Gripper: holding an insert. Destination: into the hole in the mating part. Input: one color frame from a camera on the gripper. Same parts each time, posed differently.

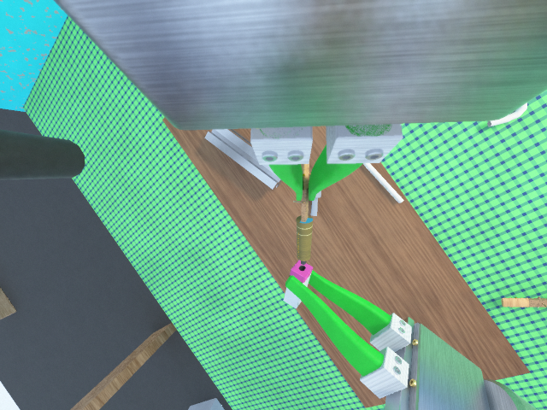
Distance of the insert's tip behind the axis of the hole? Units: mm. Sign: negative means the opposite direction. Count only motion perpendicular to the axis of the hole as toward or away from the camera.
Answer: -6
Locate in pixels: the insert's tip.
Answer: x=303, y=262
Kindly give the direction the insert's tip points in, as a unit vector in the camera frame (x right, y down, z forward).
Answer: [0.03, 0.92, 0.39]

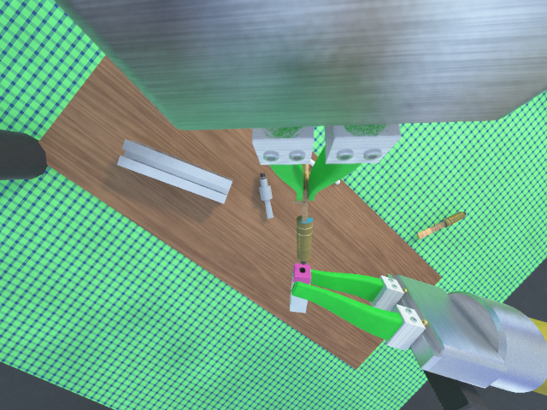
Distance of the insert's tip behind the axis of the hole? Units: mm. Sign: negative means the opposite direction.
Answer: -1
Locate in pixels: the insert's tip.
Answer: x=303, y=262
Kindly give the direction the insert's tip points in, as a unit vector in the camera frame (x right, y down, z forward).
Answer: [0.03, 0.92, 0.39]

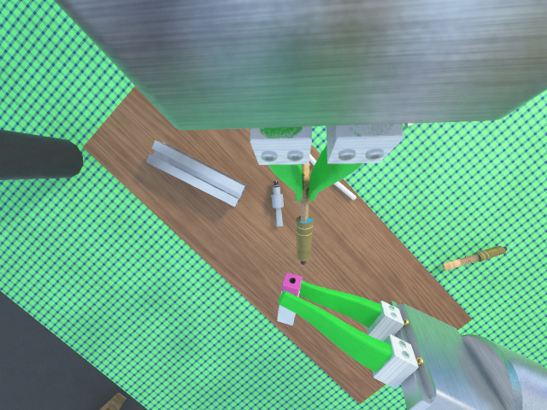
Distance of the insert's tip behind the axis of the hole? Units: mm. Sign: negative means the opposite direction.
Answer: 5
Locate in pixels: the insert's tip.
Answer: x=303, y=262
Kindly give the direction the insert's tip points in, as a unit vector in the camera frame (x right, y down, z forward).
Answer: [0.03, 0.92, 0.39]

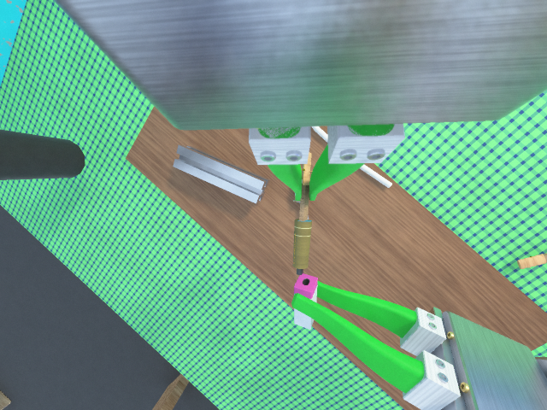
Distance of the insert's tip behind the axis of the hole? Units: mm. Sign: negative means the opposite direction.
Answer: -3
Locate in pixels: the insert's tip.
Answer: x=299, y=273
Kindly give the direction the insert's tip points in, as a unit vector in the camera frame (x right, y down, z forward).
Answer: [-0.05, 0.99, 0.09]

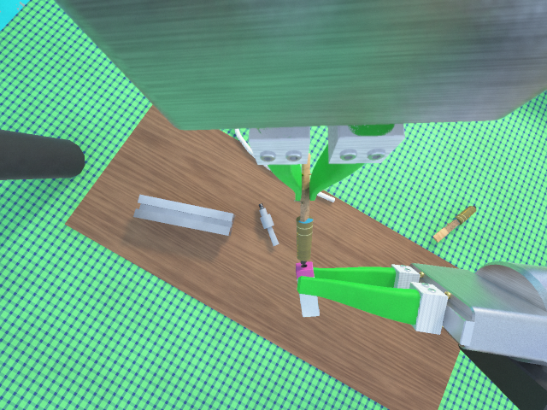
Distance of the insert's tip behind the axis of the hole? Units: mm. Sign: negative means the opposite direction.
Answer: -4
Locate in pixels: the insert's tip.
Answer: x=303, y=262
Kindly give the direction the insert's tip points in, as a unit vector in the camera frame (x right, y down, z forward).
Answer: [0.03, 0.92, 0.39]

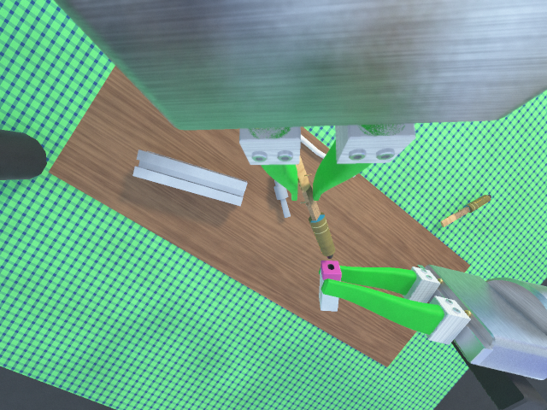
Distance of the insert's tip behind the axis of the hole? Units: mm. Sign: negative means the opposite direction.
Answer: 6
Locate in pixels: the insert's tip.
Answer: x=330, y=256
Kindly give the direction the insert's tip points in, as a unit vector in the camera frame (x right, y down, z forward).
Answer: [0.37, 0.83, 0.41]

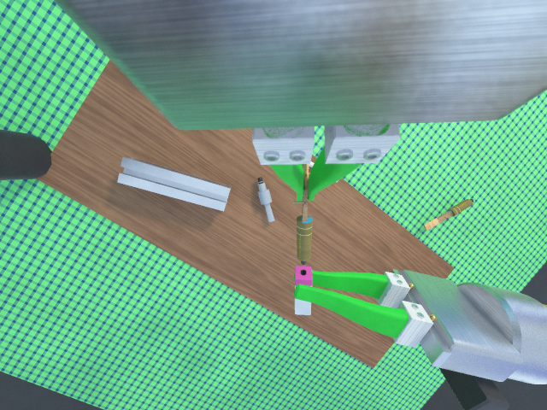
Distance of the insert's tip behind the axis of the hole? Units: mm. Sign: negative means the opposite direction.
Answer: 0
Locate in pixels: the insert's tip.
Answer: x=303, y=262
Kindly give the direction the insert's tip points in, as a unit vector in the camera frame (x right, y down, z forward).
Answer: [0.03, 0.92, 0.39]

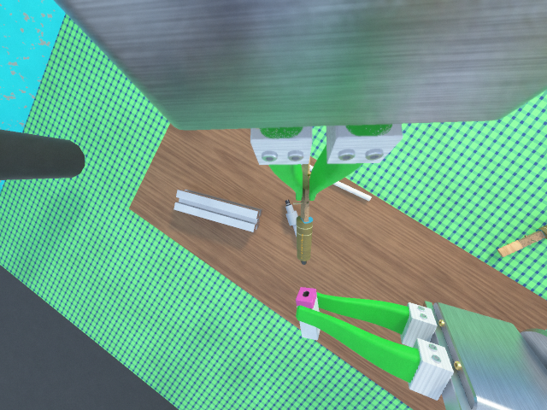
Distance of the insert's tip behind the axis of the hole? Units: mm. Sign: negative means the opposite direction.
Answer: 3
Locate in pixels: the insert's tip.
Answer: x=303, y=262
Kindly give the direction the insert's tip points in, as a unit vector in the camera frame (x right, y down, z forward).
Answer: [0.03, 0.92, 0.39]
